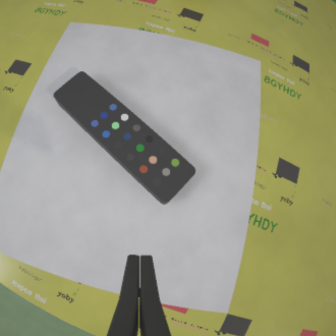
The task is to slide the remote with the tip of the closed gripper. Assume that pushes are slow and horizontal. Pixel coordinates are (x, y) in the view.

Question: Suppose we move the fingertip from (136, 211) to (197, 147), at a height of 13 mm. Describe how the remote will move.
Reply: It slides, and turns counterclockwise by about 35° (seen from above).
